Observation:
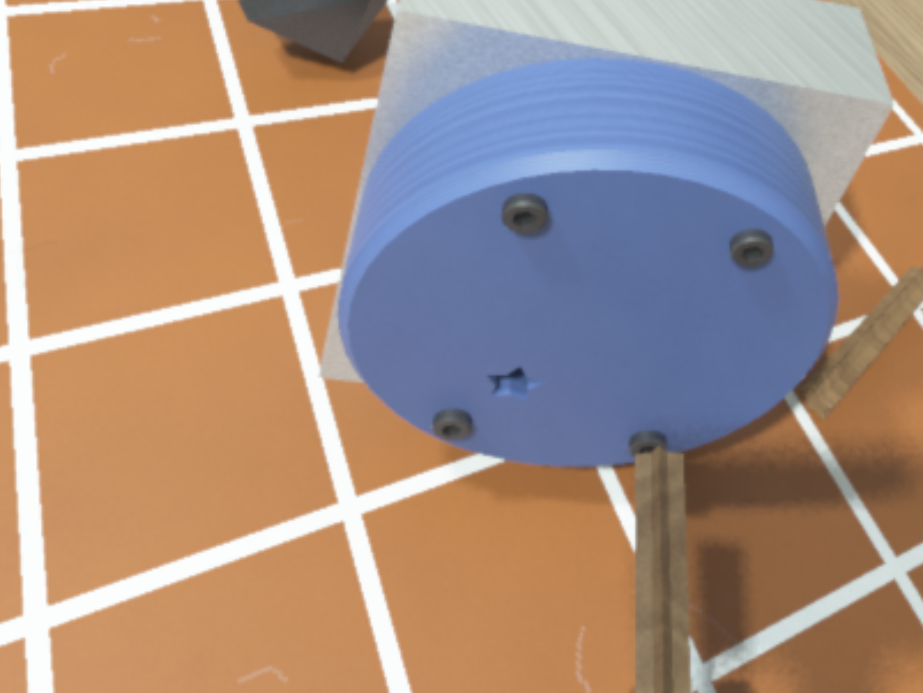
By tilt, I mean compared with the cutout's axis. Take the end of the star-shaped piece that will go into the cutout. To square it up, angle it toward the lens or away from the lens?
Away from the lens
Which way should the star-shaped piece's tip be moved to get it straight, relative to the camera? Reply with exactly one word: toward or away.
away
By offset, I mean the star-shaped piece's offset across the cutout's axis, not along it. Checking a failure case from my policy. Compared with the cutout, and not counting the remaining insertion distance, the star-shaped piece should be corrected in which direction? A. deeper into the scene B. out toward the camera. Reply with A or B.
B
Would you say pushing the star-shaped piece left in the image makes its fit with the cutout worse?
No
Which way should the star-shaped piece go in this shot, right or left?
It should go left.
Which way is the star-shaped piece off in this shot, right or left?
It's off to the right.
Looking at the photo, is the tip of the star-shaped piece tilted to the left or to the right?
To the right.
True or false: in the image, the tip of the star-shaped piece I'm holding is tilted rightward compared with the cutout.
True
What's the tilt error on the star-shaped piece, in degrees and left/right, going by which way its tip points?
3° right
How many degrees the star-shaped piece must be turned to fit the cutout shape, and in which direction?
17° clockwise
